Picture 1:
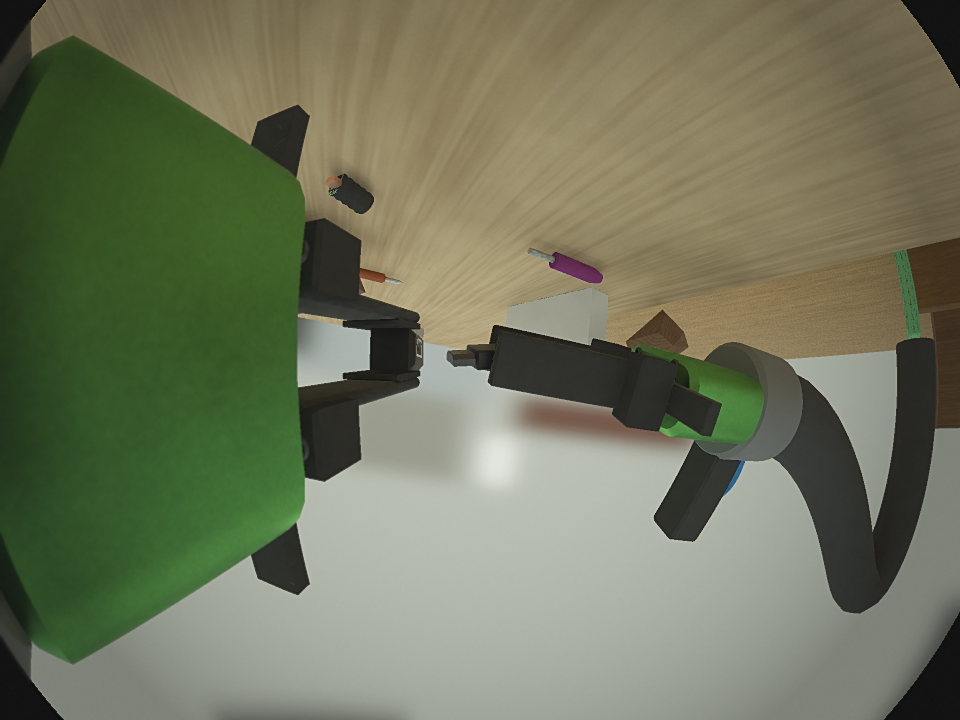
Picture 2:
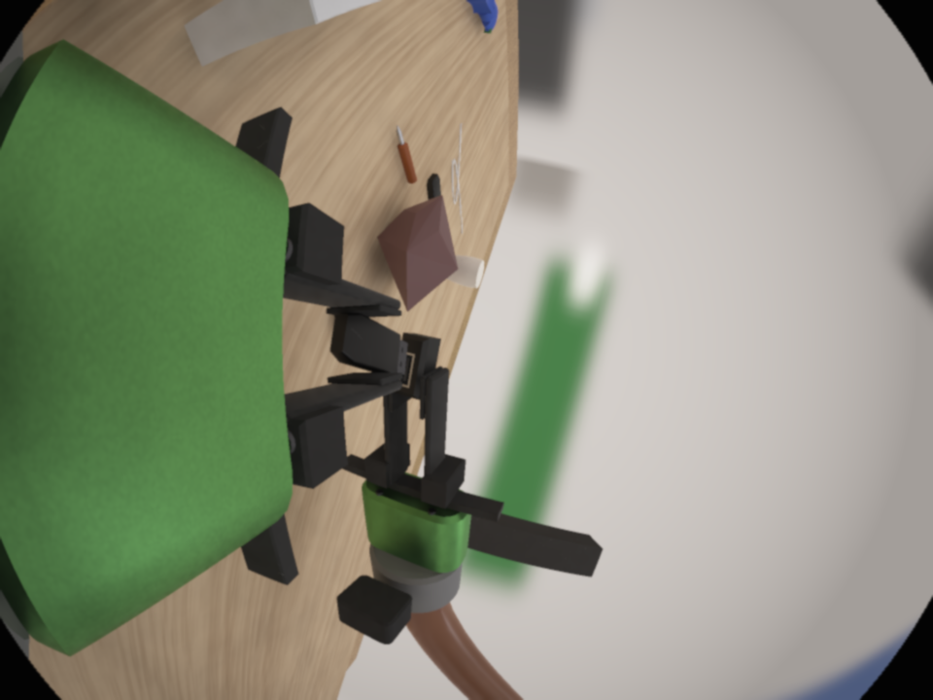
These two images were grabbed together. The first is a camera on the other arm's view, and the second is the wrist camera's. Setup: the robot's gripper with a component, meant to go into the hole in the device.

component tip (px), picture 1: [449, 357]
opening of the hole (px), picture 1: [419, 348]
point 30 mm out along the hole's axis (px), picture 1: [497, 349]
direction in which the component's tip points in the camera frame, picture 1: [-0.96, 0.04, -0.26]
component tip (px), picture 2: [402, 358]
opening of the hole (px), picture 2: [405, 369]
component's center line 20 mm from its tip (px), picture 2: [376, 348]
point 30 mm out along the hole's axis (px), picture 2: [369, 374]
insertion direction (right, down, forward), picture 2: [0.33, 0.01, 0.94]
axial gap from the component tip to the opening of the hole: 12 mm
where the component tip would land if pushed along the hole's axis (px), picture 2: [414, 358]
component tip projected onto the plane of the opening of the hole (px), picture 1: [421, 357]
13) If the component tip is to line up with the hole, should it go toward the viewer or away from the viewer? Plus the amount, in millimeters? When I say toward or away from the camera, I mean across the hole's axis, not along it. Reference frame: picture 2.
5 mm away
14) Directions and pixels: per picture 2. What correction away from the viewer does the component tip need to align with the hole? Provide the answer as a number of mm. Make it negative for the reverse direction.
5
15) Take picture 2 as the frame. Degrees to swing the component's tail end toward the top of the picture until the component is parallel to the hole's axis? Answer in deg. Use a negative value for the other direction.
-13.5
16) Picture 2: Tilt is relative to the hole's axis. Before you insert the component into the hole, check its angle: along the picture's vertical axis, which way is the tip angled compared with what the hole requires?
Down
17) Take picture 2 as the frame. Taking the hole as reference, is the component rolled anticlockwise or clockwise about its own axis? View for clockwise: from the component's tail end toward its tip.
anticlockwise
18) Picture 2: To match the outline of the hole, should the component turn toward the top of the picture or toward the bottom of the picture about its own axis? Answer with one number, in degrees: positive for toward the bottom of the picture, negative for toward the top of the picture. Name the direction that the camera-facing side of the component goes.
12.3
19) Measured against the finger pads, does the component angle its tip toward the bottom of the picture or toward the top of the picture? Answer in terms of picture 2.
down
